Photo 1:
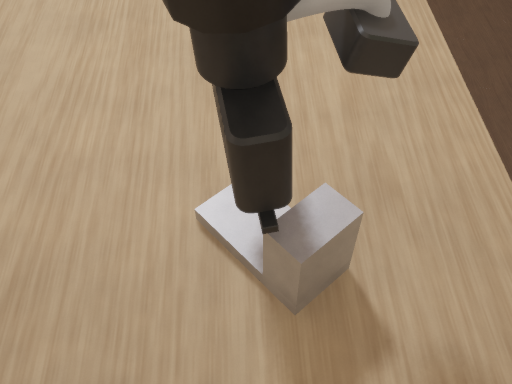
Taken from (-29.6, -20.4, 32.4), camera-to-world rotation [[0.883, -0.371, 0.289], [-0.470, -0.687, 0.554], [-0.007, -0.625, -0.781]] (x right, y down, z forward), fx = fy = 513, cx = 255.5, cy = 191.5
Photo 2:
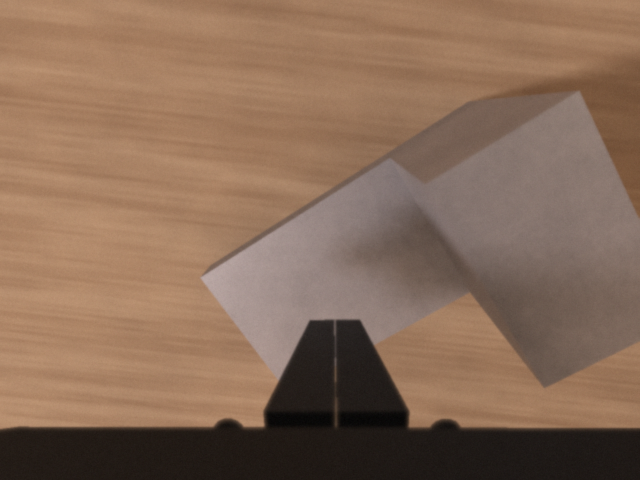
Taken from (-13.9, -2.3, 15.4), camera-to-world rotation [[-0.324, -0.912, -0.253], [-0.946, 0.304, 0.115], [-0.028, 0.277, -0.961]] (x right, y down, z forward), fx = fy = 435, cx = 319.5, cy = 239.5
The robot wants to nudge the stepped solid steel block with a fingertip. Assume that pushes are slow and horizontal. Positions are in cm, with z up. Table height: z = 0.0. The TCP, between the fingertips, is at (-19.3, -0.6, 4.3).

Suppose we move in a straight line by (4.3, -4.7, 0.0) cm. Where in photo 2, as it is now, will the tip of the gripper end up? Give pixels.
(460, 119)

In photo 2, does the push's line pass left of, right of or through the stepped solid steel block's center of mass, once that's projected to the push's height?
Left of it

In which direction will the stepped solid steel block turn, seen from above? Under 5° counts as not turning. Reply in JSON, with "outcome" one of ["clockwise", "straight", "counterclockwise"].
{"outcome": "clockwise"}

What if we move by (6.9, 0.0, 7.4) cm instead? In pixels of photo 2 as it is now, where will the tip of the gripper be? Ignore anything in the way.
(65, 8)

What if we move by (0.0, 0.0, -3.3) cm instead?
(334, 281)

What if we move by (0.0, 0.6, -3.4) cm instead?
(319, 285)

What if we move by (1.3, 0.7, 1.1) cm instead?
(293, 309)

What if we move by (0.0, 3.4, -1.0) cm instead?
(232, 341)

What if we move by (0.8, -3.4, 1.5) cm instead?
(461, 285)

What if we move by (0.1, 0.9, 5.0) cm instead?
(283, 470)
